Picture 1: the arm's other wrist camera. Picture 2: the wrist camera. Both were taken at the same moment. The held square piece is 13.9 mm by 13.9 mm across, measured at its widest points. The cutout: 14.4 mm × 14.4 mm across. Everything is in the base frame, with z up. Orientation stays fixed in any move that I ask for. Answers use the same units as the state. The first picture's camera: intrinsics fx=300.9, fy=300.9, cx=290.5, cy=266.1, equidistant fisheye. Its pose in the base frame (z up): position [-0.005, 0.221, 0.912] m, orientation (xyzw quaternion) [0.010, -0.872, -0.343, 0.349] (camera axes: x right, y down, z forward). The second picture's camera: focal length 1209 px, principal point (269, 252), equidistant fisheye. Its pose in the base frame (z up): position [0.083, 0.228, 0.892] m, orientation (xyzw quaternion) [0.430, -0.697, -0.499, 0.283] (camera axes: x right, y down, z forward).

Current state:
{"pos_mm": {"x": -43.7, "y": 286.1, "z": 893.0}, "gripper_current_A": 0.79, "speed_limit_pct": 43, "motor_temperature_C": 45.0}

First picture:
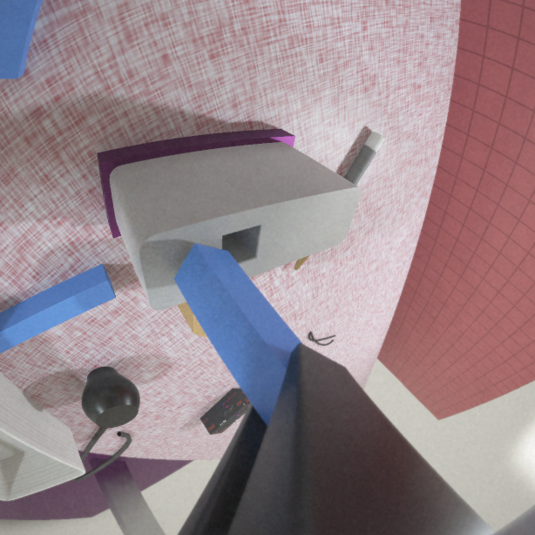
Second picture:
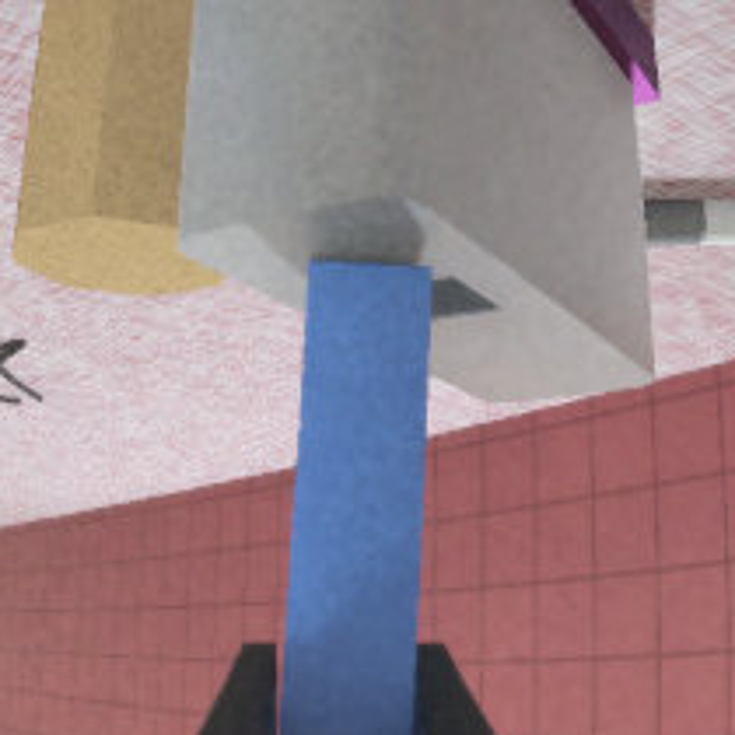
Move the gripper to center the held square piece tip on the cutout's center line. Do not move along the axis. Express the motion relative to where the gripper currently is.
{"x": -15.7, "y": -1.3, "z": 0.0}
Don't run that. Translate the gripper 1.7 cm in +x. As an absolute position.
{"x": -26.7, "y": 286.1, "z": 893.0}
